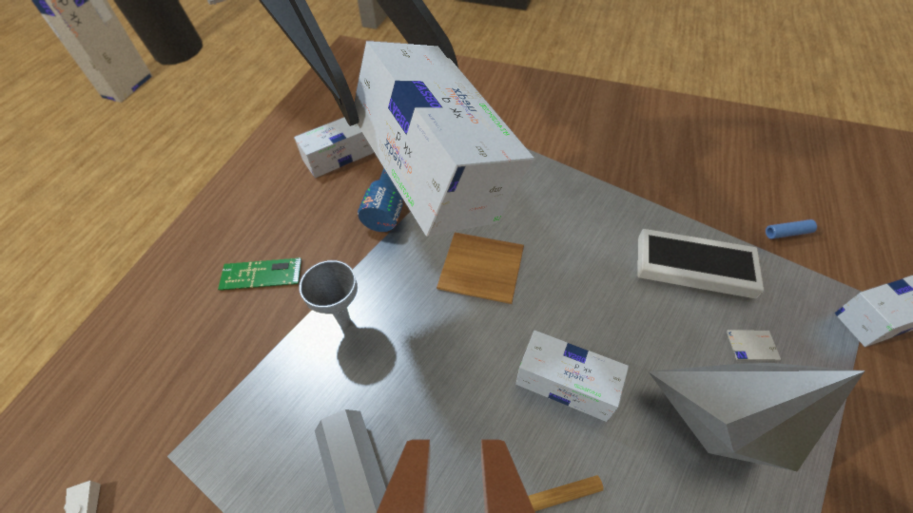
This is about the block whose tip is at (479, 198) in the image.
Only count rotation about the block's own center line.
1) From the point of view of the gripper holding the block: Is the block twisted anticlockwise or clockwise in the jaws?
Anticlockwise
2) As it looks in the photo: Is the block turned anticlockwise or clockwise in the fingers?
Clockwise
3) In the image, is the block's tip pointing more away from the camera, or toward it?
Toward
